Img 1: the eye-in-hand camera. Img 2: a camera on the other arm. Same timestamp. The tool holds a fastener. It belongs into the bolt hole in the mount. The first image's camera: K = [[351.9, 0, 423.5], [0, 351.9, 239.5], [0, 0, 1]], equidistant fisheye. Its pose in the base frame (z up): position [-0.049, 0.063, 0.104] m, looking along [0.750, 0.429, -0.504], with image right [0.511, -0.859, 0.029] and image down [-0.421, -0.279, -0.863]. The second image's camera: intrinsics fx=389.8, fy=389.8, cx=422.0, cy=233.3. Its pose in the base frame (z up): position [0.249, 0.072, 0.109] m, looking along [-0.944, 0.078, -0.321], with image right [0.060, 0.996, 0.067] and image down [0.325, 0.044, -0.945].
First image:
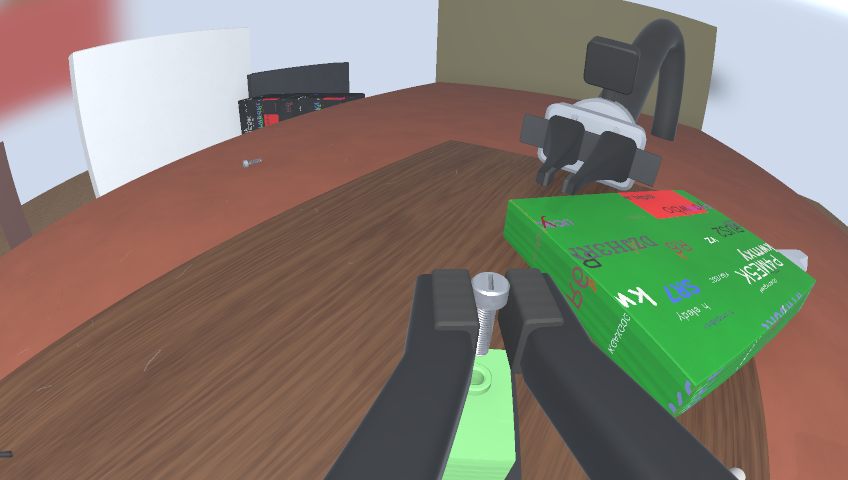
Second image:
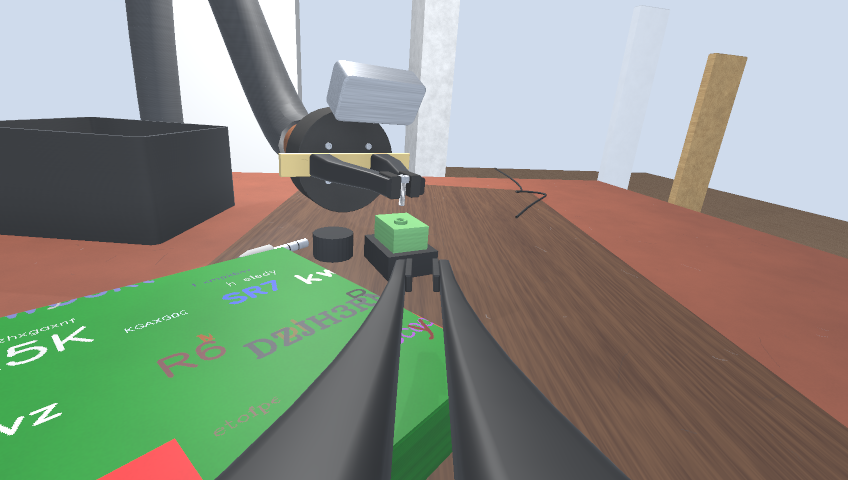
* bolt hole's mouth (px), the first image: (474, 375)
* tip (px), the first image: (479, 350)
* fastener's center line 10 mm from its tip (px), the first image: (485, 317)
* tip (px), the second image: (401, 205)
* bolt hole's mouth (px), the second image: (400, 219)
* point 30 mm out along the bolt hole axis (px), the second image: (403, 174)
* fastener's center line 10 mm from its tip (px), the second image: (402, 190)
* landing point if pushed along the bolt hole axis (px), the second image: (400, 219)
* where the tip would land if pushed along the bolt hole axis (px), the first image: (474, 376)

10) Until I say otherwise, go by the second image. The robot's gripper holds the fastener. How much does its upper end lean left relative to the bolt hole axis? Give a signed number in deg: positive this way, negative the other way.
-1

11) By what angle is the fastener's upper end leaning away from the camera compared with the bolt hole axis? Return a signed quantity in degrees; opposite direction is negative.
0

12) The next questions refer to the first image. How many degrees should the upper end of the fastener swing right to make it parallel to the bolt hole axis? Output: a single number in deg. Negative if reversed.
1
